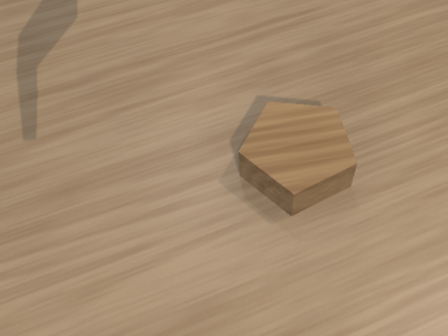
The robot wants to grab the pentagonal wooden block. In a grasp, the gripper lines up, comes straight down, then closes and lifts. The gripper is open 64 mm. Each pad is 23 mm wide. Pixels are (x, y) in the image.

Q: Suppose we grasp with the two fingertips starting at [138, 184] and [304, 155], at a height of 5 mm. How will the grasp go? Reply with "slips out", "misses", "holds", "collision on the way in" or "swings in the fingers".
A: collision on the way in
